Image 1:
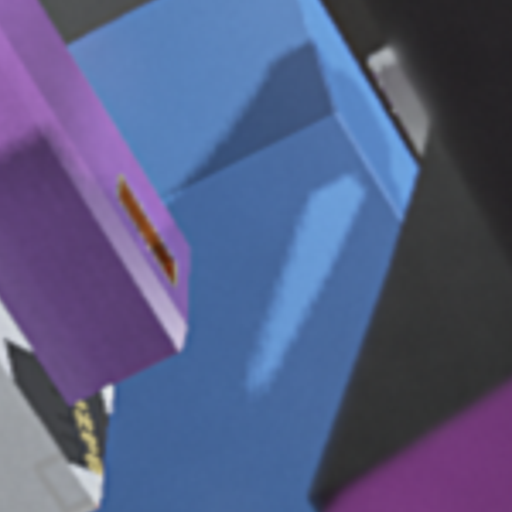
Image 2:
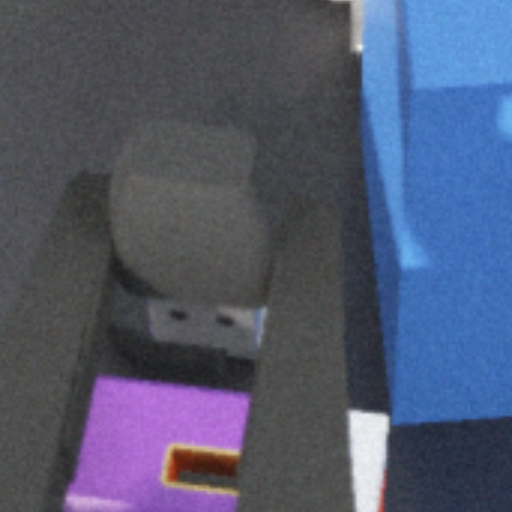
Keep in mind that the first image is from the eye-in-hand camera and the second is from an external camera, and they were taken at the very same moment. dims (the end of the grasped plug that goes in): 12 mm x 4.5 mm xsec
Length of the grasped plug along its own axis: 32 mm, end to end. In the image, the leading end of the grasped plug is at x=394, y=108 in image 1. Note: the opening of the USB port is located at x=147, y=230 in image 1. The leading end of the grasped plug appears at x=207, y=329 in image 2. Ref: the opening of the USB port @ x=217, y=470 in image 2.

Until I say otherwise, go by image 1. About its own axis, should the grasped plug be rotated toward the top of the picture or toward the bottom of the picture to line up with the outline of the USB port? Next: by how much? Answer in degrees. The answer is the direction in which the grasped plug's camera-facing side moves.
0°
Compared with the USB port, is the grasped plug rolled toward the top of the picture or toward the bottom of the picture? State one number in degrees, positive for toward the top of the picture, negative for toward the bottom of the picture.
0
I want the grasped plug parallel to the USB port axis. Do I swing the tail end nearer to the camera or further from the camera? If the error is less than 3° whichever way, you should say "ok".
ok
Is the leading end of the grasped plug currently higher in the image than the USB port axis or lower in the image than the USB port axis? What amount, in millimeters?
0.2 mm lower
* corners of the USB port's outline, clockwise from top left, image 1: x=121, y=177, x=174, y=262, x=172, y=284, x=118, y=197
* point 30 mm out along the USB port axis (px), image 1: x=379, y=114
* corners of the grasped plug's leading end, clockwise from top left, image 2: x=158, y=307, x=262, y=319, x=256, y=353, x=152, y=340
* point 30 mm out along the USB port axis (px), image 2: x=206, y=338
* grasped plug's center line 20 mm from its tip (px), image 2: x=198, y=223
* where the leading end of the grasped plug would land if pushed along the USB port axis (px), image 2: x=218, y=471
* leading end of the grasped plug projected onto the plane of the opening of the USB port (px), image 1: x=147, y=232
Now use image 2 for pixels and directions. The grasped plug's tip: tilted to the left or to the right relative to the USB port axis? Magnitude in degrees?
0°
